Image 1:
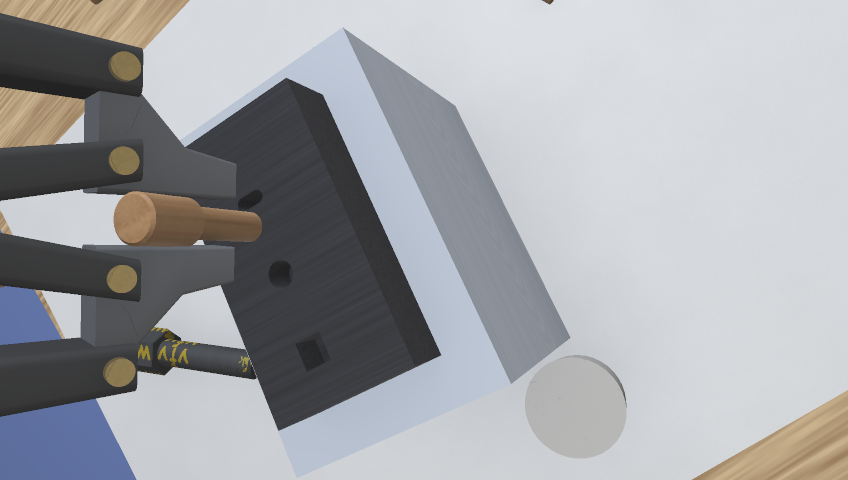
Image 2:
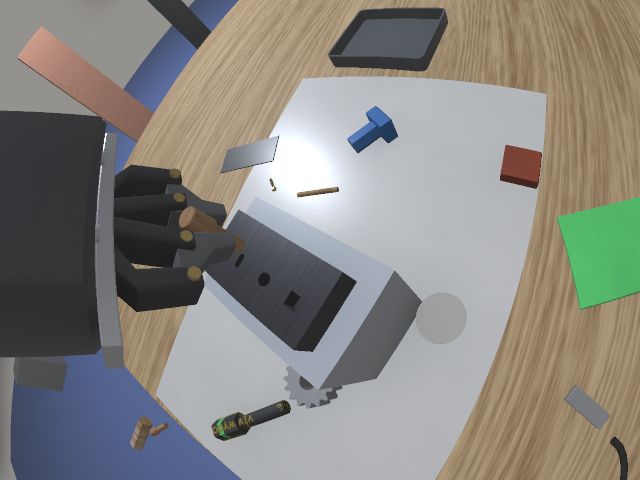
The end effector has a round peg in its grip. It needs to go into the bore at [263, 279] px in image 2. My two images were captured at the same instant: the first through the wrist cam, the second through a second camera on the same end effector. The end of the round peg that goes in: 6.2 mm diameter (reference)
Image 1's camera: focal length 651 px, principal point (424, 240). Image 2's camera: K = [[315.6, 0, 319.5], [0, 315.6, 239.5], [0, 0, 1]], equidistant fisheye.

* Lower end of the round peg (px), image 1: (249, 227)
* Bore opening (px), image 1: (280, 274)
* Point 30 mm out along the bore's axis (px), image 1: (192, 278)
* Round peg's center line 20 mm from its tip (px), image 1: (181, 222)
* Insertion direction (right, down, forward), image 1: [0.36, 0.03, 0.93]
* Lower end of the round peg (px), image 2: (239, 245)
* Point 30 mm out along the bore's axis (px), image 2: (219, 260)
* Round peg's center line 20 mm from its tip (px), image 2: (207, 228)
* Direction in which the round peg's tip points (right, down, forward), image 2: [0.44, 0.34, 0.83]
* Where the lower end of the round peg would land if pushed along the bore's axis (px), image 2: (262, 257)
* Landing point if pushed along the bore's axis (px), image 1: (295, 230)
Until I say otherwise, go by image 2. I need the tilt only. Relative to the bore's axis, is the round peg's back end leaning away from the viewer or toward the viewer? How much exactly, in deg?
0 degrees
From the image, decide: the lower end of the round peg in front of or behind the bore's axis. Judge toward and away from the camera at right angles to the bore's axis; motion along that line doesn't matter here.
Behind
